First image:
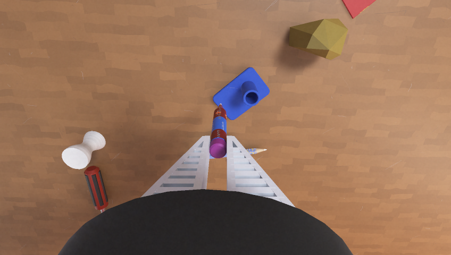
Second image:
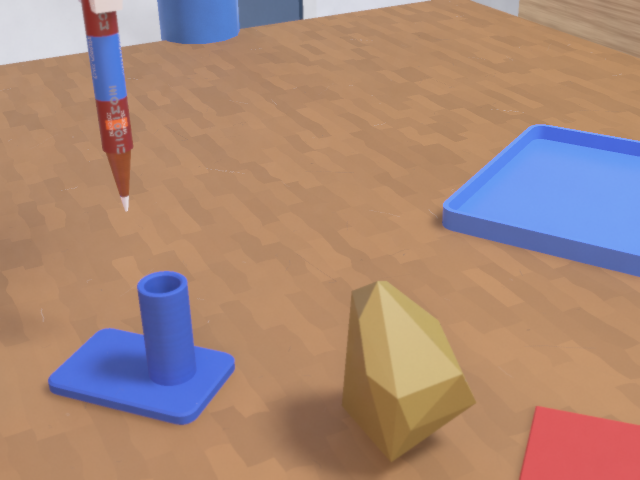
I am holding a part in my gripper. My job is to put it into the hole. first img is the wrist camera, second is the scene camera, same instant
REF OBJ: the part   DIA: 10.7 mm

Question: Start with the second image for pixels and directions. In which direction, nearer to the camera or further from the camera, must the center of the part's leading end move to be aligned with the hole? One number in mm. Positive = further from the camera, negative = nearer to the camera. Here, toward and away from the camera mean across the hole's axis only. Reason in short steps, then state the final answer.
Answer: The second image: leading end at (126, 210), hole at (162, 282)
The first image: leading end at (220, 103), hole at (251, 98)
Let g be the gap along the axis, d the offset away from the second image's camera, and s the offset to the right in the second image
s ≈ -9.0 mm
In the second image it looks 27.5 mm out along the axis: 0.87 g + 0.5 d + 0.01 s = 27.5
In the first image it looks -29.2 mm across the axis (right is positive): -0.81 d + 0.59 s = -29.2
Solving: g = 14.8 mm, d = 29.5 mm
Answer: -29.5
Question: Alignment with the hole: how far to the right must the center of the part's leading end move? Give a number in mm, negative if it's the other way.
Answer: 9.0
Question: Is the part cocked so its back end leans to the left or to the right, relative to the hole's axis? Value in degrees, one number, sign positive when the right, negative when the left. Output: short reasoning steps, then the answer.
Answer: Leading end at (126, 210)
50 mm back along its center line: (108, 76)
If it were straight, that would be at (108, 76)
The difference has a component of 0.0 px to the left
At about 3.05 px/mm, that's 0.0 / 3.05 = 0.0 mm
Its back end leans asin(0.0 / 50) = 0° that way
Answer: 0
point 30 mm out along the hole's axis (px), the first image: (255, 109)
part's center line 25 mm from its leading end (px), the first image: (220, 113)
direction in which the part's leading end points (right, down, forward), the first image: [0.00, -0.43, 0.90]
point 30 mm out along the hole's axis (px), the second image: (152, 203)
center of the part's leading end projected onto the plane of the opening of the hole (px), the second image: (131, 246)
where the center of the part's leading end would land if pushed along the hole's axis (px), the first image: (220, 98)
